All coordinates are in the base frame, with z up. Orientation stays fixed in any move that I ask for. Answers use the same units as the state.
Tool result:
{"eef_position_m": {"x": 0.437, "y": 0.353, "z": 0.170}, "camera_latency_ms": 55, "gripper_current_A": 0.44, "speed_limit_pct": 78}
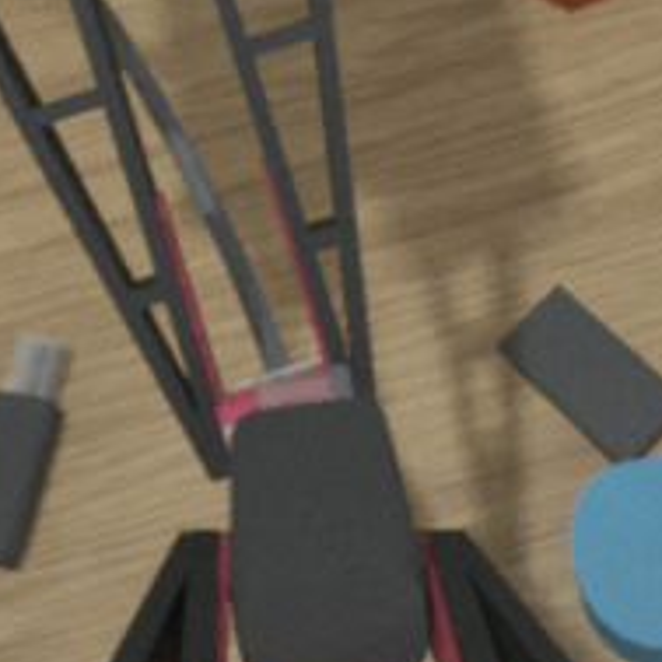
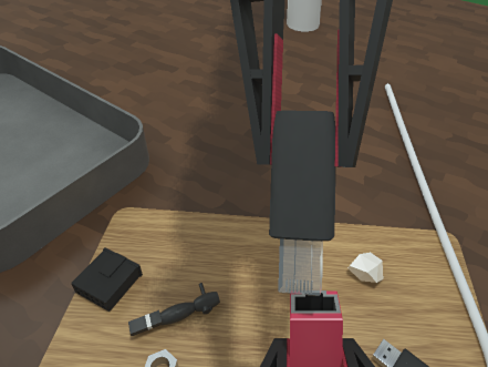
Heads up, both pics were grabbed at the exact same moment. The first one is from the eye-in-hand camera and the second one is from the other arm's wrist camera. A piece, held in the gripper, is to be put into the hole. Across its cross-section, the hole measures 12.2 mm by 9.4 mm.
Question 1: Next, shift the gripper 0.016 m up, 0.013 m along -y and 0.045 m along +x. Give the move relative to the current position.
{"x": 0.045, "y": -0.013, "z": 0.016}
